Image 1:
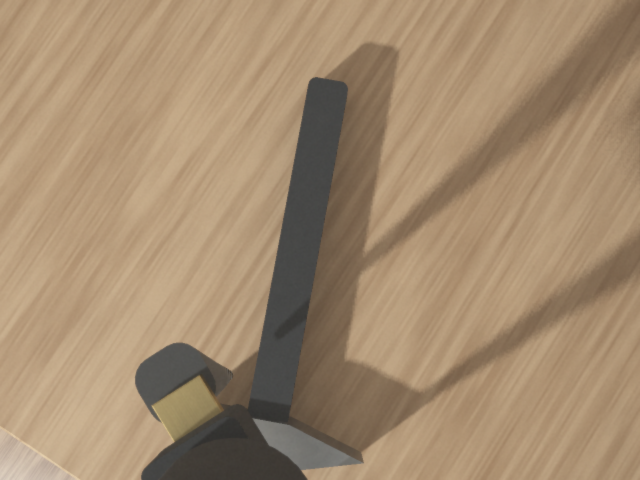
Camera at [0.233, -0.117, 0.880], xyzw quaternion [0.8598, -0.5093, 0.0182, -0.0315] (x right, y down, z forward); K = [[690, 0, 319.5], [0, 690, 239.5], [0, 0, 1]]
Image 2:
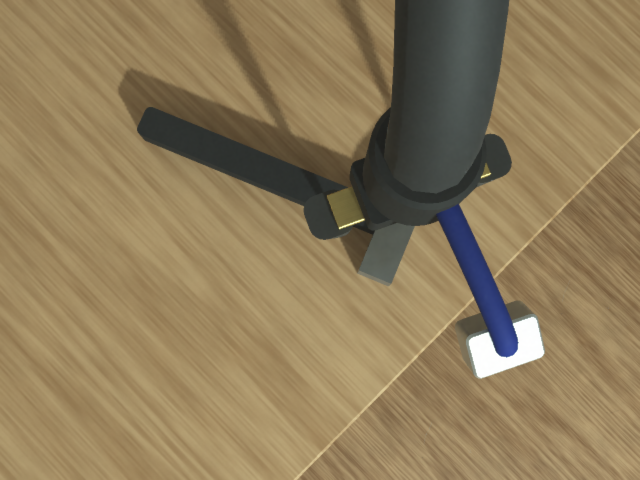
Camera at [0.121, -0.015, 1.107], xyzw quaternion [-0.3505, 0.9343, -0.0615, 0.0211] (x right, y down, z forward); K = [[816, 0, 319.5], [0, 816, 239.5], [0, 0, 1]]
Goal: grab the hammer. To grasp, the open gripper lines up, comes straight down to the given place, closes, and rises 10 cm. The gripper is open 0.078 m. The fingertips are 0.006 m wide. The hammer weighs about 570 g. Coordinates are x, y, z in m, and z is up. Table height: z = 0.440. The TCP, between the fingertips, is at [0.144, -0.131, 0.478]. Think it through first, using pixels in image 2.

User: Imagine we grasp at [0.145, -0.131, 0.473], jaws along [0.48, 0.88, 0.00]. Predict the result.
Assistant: Open fingertips: [344, 230] and [437, 197]
Their height above the table: 0.033 m
Way in: clear.
Between the pads: nothing. They close 0.005 m short of it.
Answer: The fingers miss it, and close on air.
